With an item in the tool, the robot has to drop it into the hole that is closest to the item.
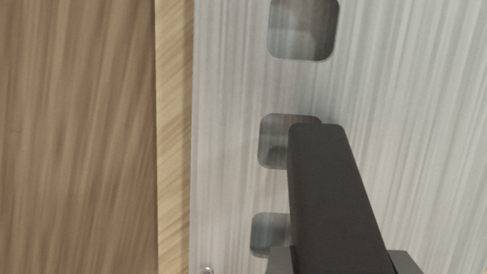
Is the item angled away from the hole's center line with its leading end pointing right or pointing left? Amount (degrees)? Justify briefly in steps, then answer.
Leading end at (315, 148)
30 mm back along its center line: (327, 211)
If it were straight, that would be at (330, 215)
The difference has a component of 2.6 px left
At about 4.89 px/mm, that's 2.6 / 4.89 = 0.5 mm
Its rear end leans asin(0.5 / 30) = 1° that way, so its leading end points right
Answer: right, 1 deg
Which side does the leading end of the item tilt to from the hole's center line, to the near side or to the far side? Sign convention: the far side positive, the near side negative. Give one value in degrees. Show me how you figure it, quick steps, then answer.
Leading end at (315, 148)
30 mm back along its center line: (327, 211)
If it were straight, that would be at (330, 215)
The difference has a component of 4.2 px to the near side
At about 4.02 px/mm, that's 4.2 / 4.02 = 1.0 mm
Its rear end leans asin(1.0 / 30) = 2° that way, so its leading end points to the far side
Answer: +2
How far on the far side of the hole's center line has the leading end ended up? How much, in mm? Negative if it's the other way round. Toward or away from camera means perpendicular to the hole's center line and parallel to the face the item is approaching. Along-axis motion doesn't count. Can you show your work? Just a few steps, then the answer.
Leading end at (315, 148), hole at (289, 142)
Gap along the axis ≈ 2.2 mm
Pushed straight in, it lands at (314, 145)
Its miss has a component of 6.7 px to the far side
Scale that way ≈ 3.37 px/mm
Offset = 6.7 / 3.37 = 2.0 mm
Answer: +2.0
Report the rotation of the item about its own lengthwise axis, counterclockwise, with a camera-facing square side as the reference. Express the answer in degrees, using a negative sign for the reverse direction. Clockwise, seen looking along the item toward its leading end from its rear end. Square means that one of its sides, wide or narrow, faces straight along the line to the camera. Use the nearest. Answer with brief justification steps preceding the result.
Across its leading end, its midline runs from (287, 147) to (343, 150)
Square to the camera, that would run from (287, 154) to (342, 143)
So it's rolled about 15° clockwise
Answer: -15
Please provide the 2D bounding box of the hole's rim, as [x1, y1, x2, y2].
[256, 112, 324, 172]
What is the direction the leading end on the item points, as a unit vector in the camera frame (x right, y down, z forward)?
[0.05, -0.40, 0.91]
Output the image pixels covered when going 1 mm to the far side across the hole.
3.4
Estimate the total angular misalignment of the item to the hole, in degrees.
2 deg
